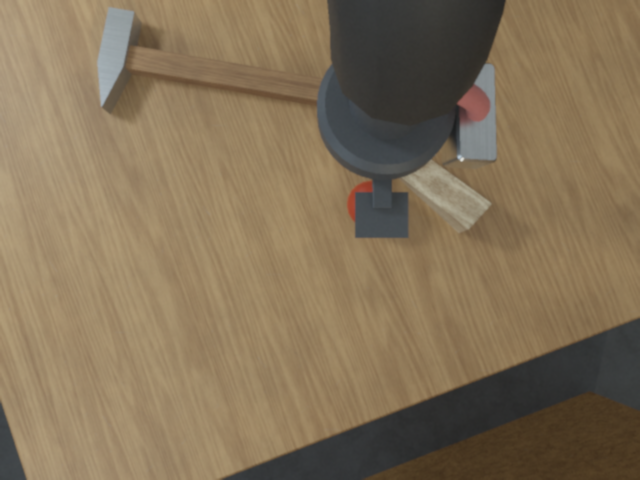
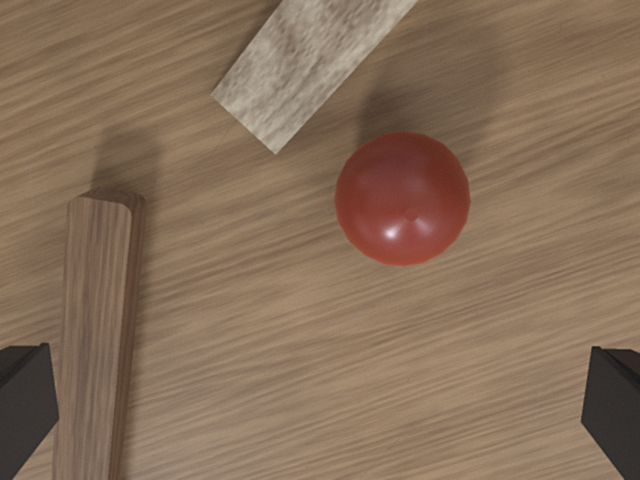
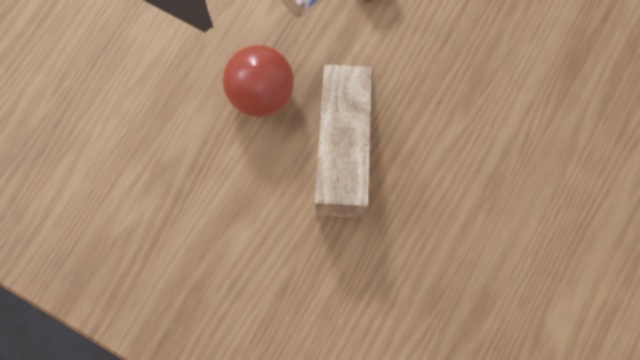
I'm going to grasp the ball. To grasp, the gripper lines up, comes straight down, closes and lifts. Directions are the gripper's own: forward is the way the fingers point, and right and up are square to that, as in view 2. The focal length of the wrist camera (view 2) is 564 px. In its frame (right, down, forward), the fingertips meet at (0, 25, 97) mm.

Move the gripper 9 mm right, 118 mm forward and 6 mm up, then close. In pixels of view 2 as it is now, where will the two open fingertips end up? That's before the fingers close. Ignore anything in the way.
(221, 203) and (467, 204)

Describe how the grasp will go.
It's held firmly, and lifts cleanly.

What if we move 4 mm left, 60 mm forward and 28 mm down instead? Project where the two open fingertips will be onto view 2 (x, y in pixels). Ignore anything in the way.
(148, 362) and (464, 364)
